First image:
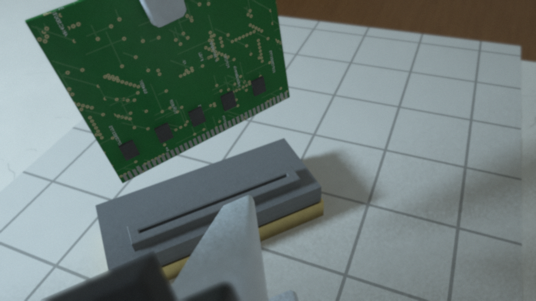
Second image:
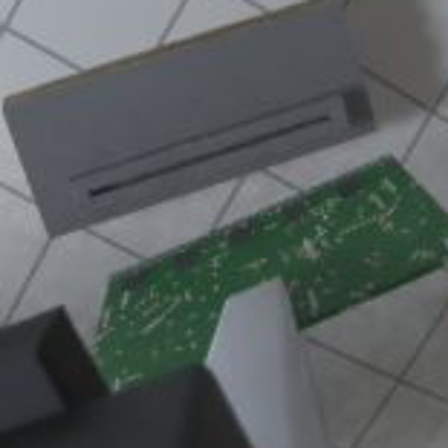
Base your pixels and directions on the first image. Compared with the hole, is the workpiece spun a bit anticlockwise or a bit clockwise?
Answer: anticlockwise
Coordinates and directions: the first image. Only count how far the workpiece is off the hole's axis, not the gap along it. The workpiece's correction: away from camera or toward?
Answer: Away from the camera.
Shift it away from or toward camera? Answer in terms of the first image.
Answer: Away
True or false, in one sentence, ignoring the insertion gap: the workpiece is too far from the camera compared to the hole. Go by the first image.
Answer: False, it is not too far from the camera.
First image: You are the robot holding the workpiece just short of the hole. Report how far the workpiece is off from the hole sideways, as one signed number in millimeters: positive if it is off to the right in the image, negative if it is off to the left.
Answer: +4 mm
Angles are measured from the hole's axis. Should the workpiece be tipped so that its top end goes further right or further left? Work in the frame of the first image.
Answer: right
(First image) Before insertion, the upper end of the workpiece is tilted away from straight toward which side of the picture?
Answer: Left
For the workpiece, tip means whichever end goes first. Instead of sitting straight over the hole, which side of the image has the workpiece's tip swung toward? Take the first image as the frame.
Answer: Right
